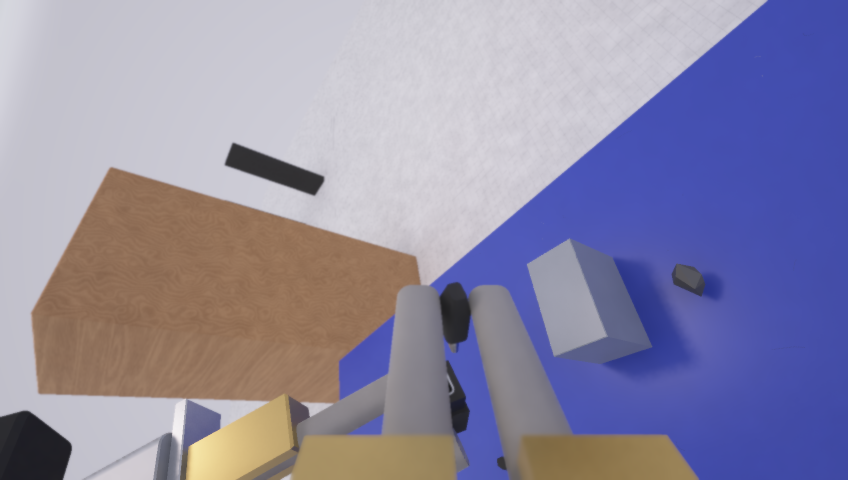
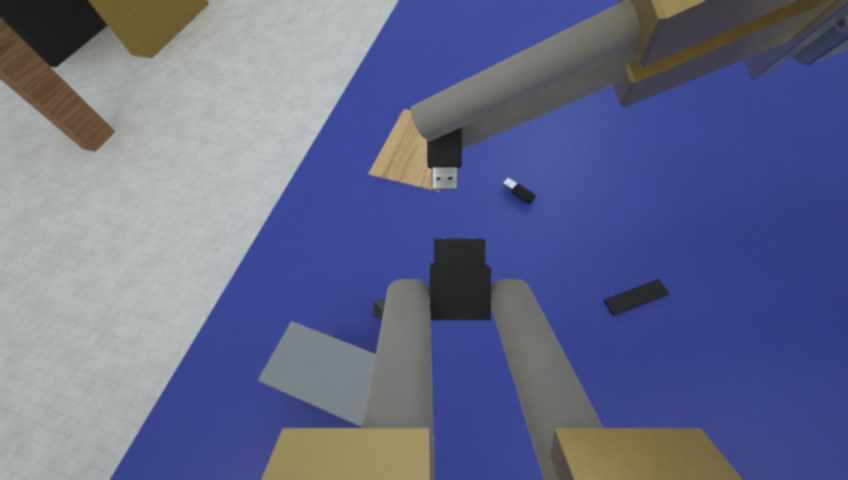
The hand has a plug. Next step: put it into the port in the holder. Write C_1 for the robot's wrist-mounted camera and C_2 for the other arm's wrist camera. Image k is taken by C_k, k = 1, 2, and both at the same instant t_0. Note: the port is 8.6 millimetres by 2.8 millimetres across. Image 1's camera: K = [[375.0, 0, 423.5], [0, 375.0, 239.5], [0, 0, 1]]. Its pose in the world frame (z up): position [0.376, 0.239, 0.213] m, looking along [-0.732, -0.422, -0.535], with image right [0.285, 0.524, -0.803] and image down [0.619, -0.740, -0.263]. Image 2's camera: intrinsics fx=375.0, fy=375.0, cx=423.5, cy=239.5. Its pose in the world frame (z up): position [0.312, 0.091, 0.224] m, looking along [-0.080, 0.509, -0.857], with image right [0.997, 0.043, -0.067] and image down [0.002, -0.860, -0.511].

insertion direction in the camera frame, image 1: [-0.01, 0.77, 0.64]
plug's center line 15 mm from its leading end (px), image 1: [454, 314]

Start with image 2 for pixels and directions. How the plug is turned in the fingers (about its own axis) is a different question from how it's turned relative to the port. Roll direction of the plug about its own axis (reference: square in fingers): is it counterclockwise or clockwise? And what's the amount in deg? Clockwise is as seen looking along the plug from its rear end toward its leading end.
counterclockwise, 17 deg

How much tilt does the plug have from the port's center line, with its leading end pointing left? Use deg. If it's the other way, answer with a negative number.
0
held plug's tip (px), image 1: [451, 343]
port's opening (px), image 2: [458, 238]
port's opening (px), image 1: [444, 381]
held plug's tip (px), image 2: [444, 189]

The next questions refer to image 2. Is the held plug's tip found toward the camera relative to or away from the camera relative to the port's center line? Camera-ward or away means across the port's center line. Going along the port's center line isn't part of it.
away

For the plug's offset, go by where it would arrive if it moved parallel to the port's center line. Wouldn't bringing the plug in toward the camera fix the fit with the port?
Yes
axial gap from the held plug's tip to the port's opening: 15.5 mm
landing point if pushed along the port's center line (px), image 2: [444, 238]
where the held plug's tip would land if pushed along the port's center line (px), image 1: [448, 368]
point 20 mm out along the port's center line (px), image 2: [459, 173]
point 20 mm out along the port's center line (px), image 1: [447, 348]
